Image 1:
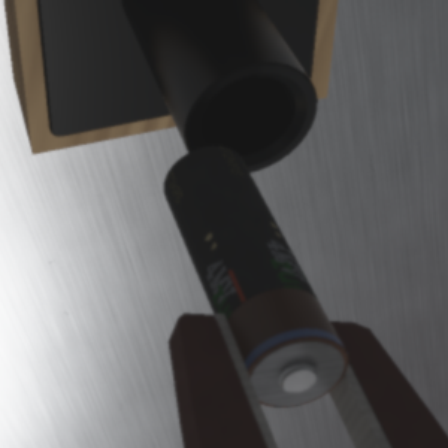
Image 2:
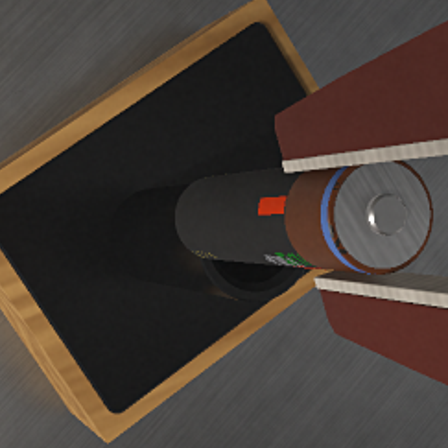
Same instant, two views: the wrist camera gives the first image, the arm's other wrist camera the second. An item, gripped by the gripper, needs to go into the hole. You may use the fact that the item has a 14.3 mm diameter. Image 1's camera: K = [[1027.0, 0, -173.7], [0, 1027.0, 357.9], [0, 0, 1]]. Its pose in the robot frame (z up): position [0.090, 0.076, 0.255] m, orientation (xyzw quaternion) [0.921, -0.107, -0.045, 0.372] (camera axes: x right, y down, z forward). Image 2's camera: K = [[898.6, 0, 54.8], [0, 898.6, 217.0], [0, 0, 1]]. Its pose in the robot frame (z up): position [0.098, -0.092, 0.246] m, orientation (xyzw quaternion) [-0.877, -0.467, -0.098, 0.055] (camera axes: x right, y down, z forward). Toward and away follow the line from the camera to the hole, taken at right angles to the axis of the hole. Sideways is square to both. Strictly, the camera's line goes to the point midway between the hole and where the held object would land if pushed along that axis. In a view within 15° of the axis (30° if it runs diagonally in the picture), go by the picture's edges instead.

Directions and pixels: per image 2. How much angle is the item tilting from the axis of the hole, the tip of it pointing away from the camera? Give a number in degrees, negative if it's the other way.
-1
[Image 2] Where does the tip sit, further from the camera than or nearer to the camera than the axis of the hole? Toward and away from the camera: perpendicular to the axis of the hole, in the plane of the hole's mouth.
nearer
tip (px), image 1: (203, 179)
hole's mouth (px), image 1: (250, 122)
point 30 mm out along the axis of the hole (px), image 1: (307, 224)
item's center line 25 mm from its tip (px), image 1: (245, 266)
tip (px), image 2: (212, 217)
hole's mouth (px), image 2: (256, 239)
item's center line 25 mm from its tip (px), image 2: (282, 216)
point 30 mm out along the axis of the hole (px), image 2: (345, 243)
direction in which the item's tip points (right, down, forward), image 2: [-0.24, 0.01, 0.97]
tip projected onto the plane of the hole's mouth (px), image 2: (201, 217)
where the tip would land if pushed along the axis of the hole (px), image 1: (196, 163)
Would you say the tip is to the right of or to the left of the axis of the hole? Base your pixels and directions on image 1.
left
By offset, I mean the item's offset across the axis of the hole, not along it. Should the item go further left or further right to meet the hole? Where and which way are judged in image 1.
right
